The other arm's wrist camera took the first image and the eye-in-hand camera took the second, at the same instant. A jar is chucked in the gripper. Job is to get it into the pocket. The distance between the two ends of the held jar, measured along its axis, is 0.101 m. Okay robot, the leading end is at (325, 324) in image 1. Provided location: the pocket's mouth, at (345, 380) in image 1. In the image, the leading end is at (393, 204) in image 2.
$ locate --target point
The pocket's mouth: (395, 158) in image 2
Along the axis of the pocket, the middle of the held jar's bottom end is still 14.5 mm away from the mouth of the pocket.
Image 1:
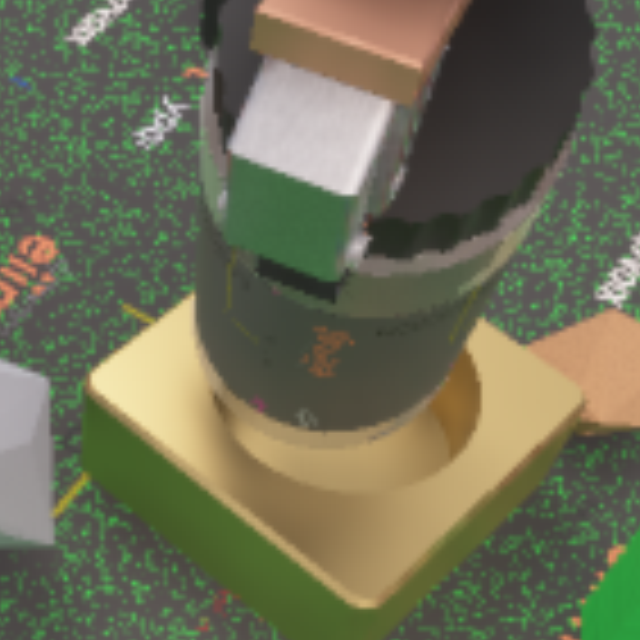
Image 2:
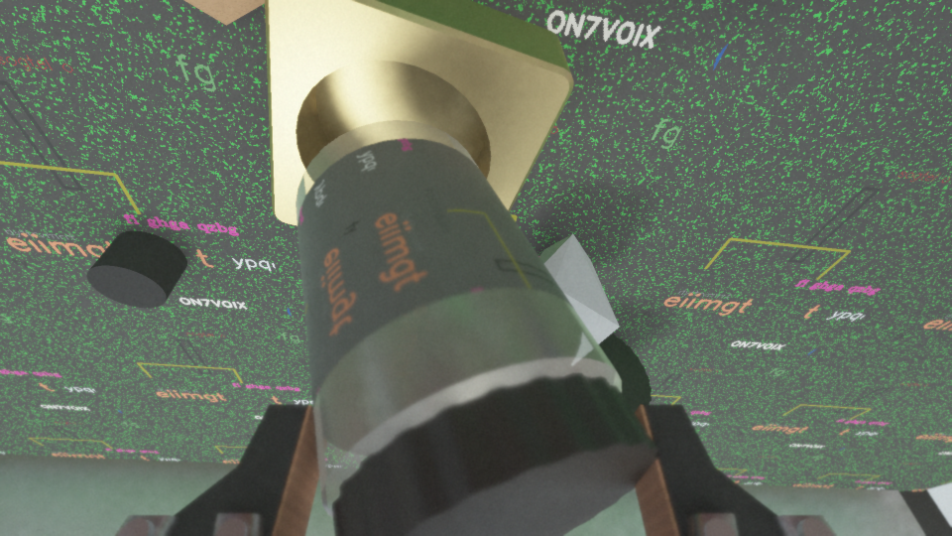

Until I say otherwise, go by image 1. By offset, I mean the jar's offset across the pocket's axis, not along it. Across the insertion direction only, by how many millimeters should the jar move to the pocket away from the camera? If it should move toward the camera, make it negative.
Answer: -1 mm
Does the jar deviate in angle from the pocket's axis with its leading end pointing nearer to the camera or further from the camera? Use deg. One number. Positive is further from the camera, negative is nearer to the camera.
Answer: 20.1
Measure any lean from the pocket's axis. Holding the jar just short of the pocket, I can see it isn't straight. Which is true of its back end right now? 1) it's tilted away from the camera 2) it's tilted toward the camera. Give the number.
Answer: 2
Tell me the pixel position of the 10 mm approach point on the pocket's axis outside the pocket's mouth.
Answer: (354, 351)
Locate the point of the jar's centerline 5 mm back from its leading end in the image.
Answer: (327, 314)
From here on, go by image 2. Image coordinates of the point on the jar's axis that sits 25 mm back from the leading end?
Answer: (411, 252)
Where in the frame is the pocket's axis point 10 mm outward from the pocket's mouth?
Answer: (391, 176)
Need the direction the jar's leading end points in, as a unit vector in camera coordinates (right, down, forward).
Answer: [-0.34, -0.66, 0.67]
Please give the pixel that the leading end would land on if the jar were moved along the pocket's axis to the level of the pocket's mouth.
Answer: (398, 178)
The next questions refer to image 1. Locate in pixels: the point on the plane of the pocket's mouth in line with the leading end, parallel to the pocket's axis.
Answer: (312, 367)
